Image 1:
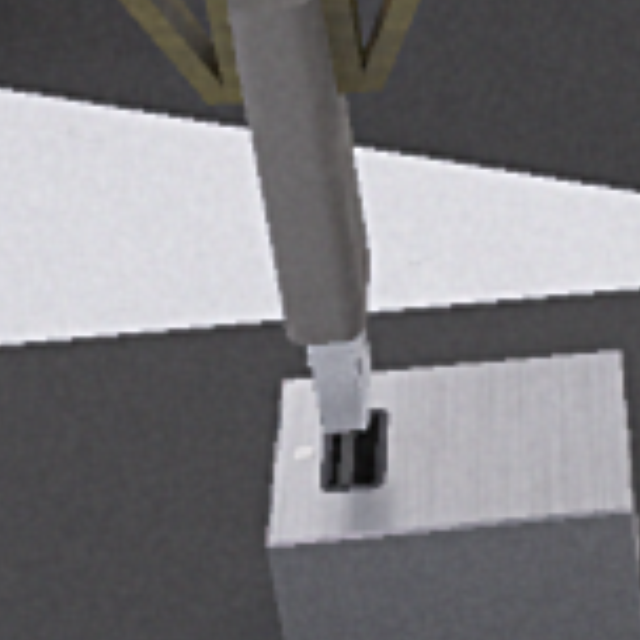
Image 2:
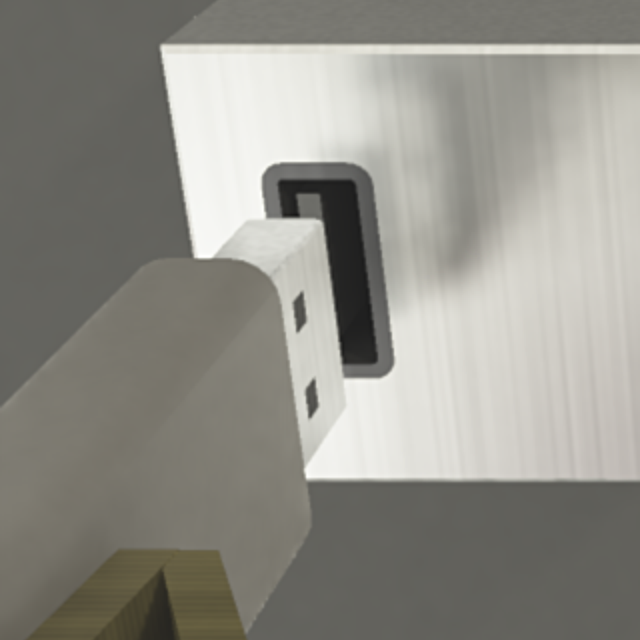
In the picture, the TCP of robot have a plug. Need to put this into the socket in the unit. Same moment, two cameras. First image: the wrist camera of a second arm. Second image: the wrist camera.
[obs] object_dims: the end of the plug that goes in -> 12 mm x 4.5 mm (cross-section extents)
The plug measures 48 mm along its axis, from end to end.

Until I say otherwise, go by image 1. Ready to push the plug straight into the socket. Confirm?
Yes. It's lined up and straight, so guide it straight in.
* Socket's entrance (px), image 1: (354, 449)
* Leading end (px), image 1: (347, 398)
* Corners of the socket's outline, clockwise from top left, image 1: (334, 417), (379, 413), (375, 483), (328, 487)
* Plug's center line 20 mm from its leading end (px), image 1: (318, 231)
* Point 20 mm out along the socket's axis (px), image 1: (327, 286)
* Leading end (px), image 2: (297, 314)
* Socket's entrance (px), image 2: (328, 272)
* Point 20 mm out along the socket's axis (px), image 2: (215, 420)
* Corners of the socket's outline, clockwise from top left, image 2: (276, 178), (355, 178), (379, 364), (302, 364)
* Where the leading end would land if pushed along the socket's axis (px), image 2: (330, 272)
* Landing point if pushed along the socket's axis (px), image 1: (355, 449)
